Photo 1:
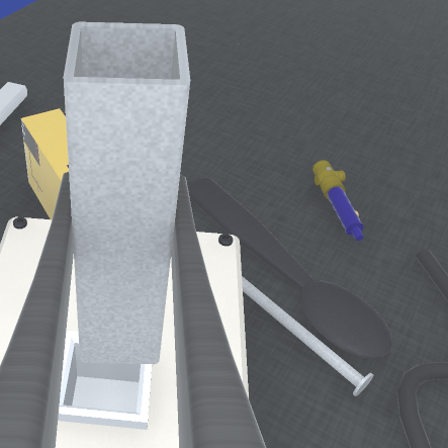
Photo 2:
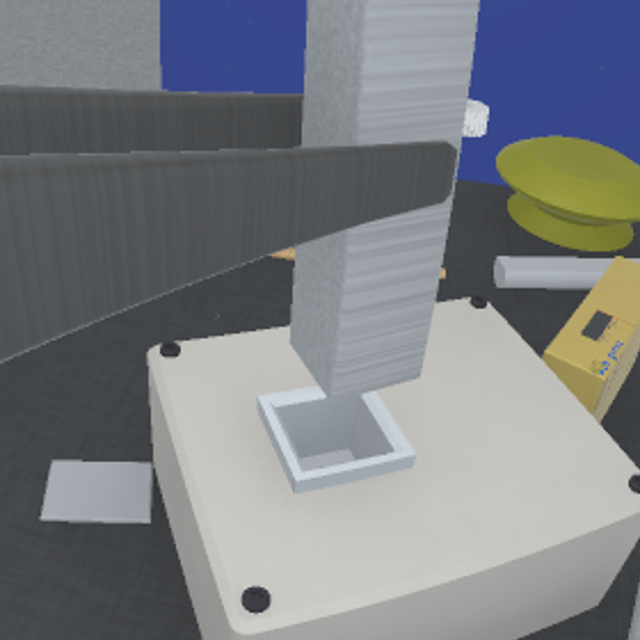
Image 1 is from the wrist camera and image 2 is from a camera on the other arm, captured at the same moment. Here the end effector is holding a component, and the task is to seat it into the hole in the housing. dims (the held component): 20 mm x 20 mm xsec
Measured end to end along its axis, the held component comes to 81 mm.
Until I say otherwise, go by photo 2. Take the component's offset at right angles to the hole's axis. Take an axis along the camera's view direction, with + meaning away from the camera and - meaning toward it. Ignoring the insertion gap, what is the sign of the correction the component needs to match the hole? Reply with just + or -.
+
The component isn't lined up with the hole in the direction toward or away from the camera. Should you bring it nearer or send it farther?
Farther
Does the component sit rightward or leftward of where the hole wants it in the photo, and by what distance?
Rightward, 1.9 mm
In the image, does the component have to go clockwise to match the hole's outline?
Yes.
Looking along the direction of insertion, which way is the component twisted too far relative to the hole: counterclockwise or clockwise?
counterclockwise
